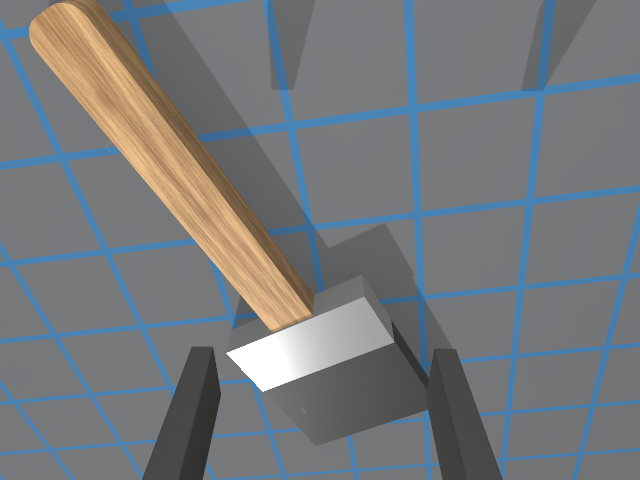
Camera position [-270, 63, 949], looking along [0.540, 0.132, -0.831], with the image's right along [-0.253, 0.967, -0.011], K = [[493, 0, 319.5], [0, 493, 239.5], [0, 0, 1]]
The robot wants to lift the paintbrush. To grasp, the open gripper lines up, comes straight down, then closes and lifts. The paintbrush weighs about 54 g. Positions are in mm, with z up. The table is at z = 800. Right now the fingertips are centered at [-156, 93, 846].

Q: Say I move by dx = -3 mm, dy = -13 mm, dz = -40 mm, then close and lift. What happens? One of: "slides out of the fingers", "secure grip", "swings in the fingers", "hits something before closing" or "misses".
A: secure grip
